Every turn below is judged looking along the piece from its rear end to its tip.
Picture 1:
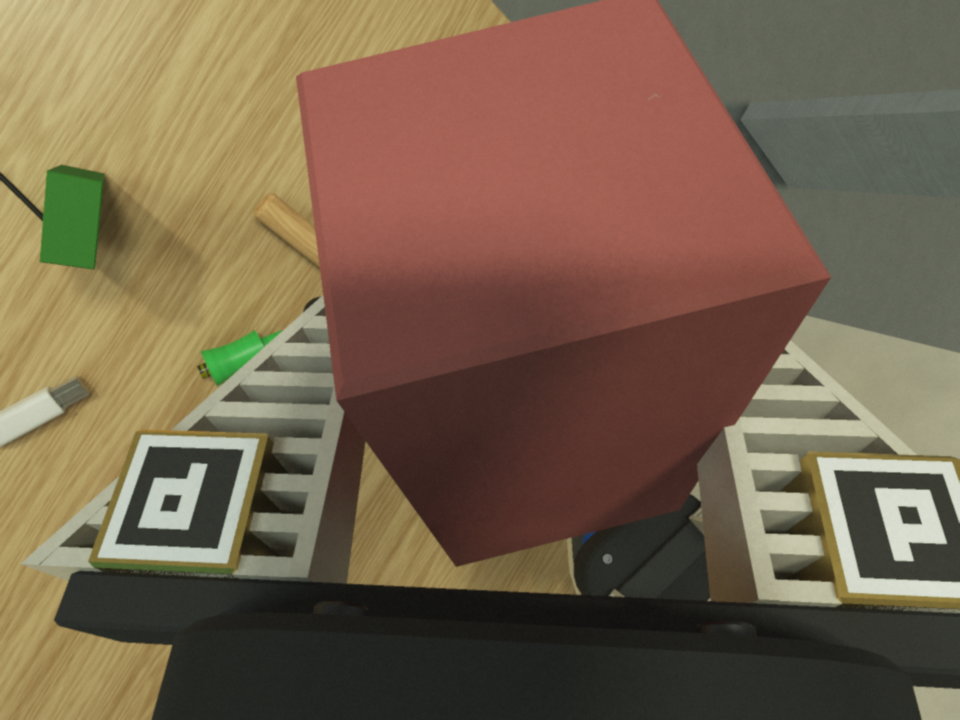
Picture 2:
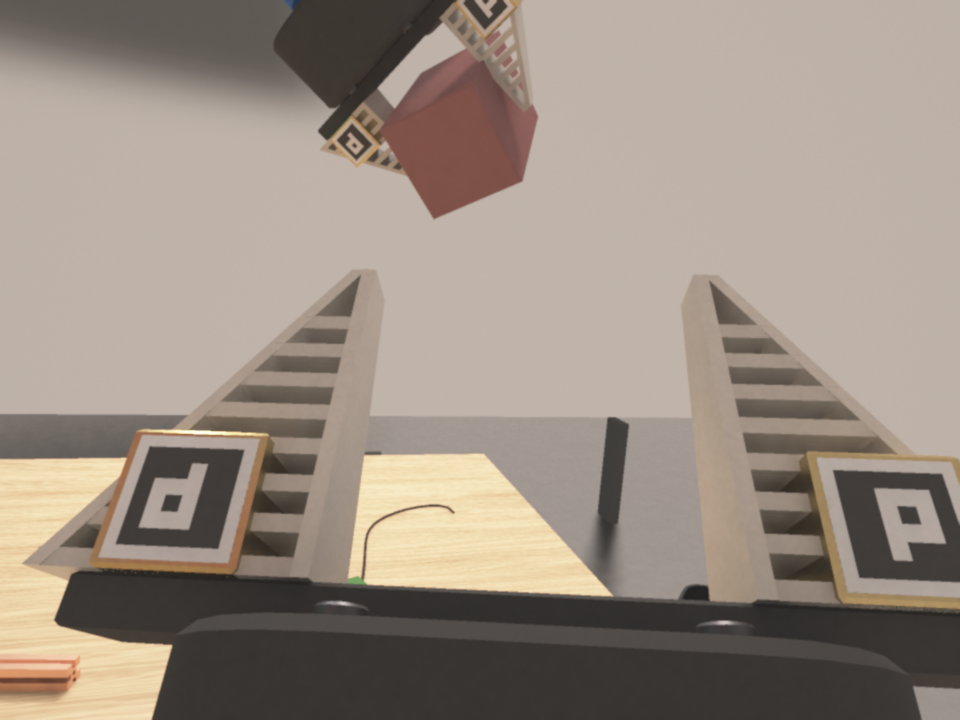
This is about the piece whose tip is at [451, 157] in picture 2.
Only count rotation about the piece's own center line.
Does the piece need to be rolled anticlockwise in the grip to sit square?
No
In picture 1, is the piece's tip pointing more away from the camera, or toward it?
Away
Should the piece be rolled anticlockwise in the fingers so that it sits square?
No
